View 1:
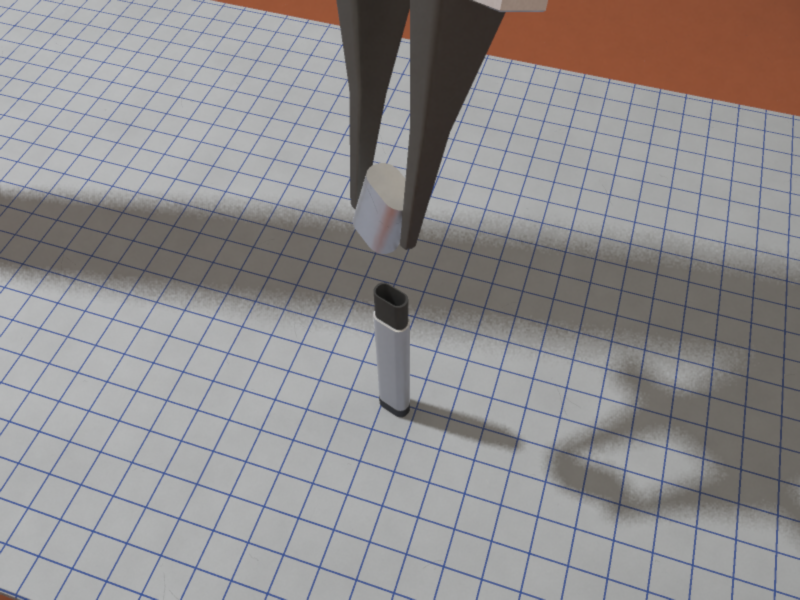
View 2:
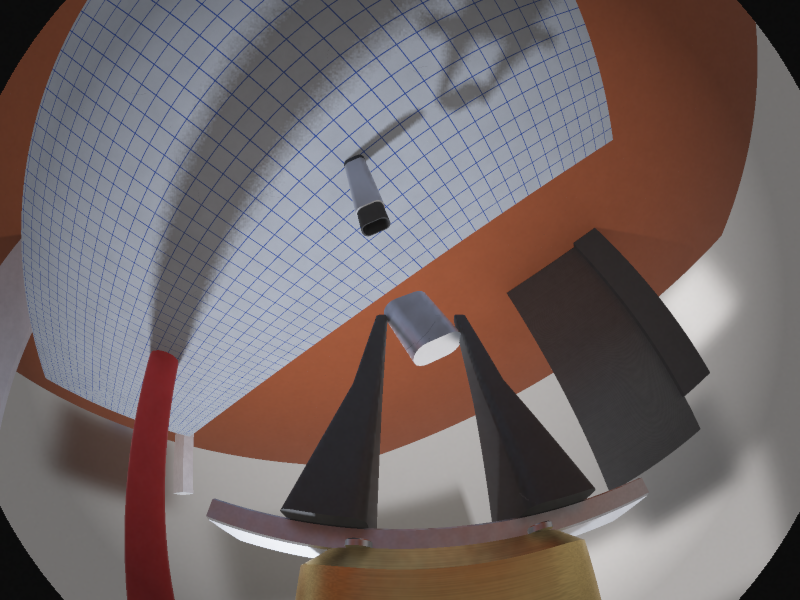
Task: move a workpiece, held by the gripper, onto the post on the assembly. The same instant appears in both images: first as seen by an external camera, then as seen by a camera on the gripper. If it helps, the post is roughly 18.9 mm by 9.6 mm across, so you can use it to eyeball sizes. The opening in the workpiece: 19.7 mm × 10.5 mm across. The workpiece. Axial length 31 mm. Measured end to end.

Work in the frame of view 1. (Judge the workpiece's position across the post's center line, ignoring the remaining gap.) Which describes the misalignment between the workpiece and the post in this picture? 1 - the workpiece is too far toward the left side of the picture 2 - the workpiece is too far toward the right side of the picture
1
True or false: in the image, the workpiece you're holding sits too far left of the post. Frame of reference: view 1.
True
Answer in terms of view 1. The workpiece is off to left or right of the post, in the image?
Left
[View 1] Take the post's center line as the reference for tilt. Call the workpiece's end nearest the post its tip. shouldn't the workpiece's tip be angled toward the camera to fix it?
yes
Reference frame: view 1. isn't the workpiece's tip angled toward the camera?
no
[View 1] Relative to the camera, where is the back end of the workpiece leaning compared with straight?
Toward the camera
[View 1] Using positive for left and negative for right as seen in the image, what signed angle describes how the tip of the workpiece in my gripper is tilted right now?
14°
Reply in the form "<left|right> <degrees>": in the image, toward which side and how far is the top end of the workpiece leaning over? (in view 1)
right 14
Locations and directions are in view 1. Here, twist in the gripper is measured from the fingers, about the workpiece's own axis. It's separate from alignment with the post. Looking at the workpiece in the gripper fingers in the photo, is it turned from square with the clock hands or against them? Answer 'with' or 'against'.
against
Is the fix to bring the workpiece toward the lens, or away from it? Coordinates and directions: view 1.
Away from the lens, 8.0 mm.
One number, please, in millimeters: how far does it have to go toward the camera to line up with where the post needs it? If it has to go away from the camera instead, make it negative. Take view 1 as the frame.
-8.0 mm
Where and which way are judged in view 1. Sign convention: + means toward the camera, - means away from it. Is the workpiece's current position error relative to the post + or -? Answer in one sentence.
The error is +.
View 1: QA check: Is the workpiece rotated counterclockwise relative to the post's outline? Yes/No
No
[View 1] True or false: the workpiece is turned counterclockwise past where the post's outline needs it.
False
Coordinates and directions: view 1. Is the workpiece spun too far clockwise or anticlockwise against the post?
clockwise
